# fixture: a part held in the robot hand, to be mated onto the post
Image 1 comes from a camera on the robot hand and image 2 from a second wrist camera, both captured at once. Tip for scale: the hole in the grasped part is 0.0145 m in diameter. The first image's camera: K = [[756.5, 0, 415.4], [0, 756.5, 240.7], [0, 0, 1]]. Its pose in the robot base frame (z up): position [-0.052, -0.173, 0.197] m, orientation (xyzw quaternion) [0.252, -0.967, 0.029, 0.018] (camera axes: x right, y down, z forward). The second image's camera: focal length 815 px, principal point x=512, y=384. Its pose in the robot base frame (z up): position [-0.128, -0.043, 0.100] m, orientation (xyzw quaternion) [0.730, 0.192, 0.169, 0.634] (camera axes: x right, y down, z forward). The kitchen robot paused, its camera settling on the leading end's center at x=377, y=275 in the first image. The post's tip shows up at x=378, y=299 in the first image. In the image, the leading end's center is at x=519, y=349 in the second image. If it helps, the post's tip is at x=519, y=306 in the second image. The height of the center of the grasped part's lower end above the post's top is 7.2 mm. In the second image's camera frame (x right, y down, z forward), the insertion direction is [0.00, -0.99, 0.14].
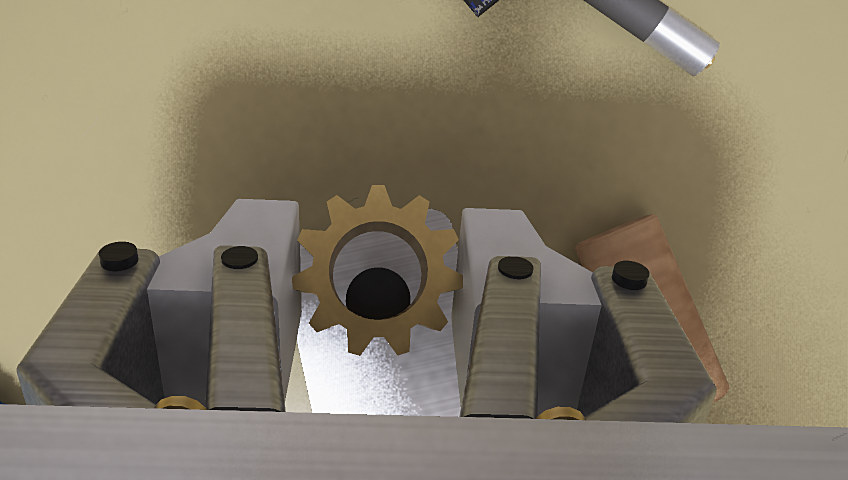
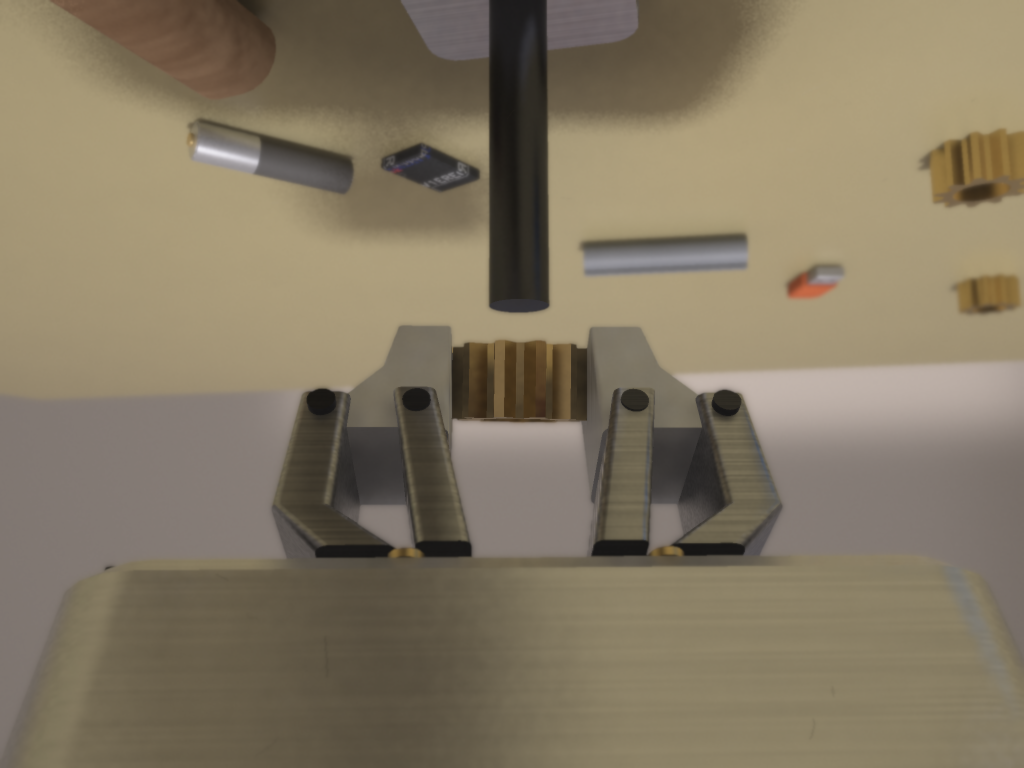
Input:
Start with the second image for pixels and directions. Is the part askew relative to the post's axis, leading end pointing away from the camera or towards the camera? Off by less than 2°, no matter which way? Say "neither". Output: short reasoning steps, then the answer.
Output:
Leading end at x=519, y=349
10 mm back along its center line: x=519, y=402
If it were straight, that would be at x=520, y=402
The difference has a component of 0.3 px away from the camera
At about 0.63 px/mm, that's 0.3 / 0.63 = 0.5 mm
Its tail end leans asin(0.5 / 10) = 3° that way, so its leading end points towards the camera
Final answer: towards
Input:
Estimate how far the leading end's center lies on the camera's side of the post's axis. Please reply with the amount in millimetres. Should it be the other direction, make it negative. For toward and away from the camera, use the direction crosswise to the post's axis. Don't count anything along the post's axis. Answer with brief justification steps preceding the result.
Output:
Leading end at x=519, y=349, post at x=519, y=306
Gap along the axis ≈ 7.2 mm
Pushed straight on, it lands at x=519, y=311
Its miss has a component of 5.2 px away from the camera
Scale that way ≈ 1.23 px/mm
Offset = 5.2 / 1.23 = 4.2 mm
Final answer: -4.2
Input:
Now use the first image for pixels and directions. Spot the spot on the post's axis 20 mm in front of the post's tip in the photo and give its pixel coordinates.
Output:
x=378, y=303
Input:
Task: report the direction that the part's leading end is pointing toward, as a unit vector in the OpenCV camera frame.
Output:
[-0.06, 0.10, 0.99]
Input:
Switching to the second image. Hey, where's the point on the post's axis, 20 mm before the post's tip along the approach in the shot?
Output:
x=519, y=414
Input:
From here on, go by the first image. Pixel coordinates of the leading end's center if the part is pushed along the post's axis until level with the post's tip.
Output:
x=377, y=275
